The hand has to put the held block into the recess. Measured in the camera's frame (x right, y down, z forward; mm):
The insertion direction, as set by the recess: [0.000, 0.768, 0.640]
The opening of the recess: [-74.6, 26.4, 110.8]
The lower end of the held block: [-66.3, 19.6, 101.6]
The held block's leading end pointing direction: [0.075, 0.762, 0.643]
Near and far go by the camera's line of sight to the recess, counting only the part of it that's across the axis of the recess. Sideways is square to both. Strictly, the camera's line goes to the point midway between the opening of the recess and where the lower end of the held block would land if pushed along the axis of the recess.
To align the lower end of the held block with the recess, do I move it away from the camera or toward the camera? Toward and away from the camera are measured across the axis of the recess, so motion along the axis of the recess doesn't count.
away
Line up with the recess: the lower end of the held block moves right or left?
left
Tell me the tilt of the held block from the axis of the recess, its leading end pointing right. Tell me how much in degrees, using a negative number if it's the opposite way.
+3
